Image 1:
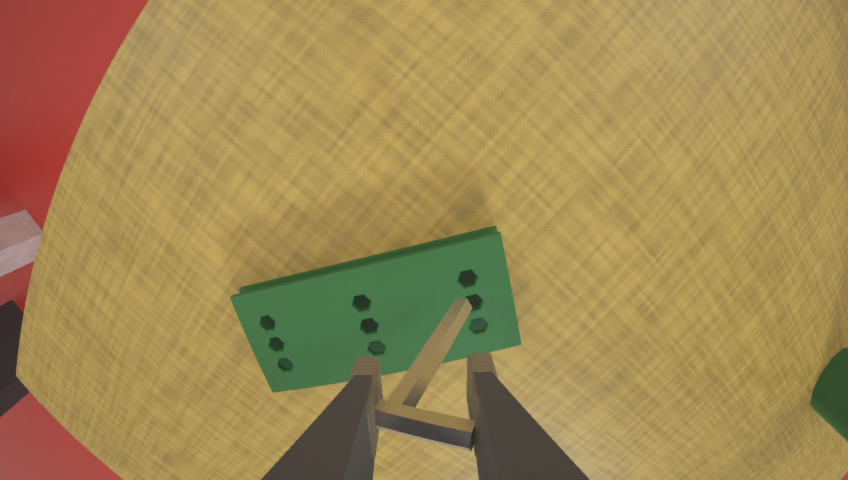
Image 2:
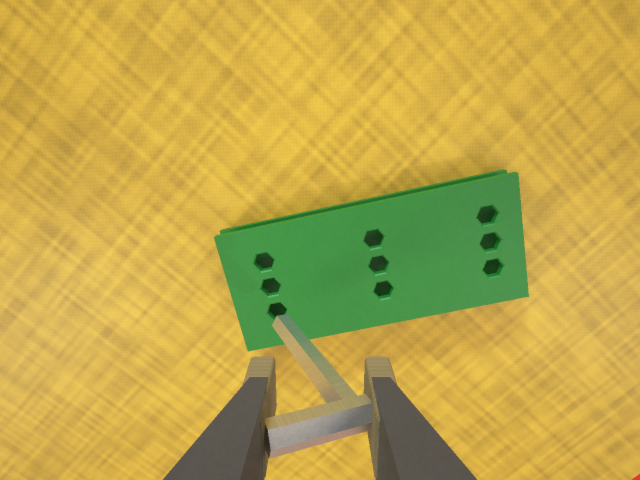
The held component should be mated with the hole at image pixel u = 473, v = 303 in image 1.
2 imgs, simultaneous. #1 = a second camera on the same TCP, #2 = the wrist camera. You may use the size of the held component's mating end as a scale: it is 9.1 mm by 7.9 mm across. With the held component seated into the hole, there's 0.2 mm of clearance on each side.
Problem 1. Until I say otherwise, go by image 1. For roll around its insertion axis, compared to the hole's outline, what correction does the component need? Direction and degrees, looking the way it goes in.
Counterclockwise 12°

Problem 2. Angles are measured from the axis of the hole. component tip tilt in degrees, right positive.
22

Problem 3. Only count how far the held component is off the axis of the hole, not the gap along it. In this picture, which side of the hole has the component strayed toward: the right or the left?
It has strayed toward the left.

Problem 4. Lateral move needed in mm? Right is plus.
5.0 mm

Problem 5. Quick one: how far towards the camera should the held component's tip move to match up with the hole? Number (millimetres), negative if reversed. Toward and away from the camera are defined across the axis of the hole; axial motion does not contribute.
-9.4

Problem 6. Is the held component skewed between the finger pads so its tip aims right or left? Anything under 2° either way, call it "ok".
Right
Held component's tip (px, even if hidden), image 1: [462, 305]
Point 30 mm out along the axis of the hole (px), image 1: [481, 333]
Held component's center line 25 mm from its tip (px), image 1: [442, 338]
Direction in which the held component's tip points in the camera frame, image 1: [0.36, -0.34, 0.87]
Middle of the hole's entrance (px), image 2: [270, 287]
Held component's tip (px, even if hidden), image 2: [282, 323]
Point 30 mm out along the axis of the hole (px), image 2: [261, 316]
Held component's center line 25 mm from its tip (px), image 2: [301, 348]
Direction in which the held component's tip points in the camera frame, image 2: [-0.37, -0.17, 0.91]
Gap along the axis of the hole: 19.7 mm
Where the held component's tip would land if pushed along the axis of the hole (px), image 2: [285, 303]
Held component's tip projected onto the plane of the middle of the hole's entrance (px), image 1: [458, 287]

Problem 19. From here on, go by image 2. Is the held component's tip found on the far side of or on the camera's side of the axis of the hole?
Far side

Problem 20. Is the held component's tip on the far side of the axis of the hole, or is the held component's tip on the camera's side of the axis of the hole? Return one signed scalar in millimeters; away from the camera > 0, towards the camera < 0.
6.1

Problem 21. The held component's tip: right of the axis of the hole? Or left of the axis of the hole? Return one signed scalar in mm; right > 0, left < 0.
8.7
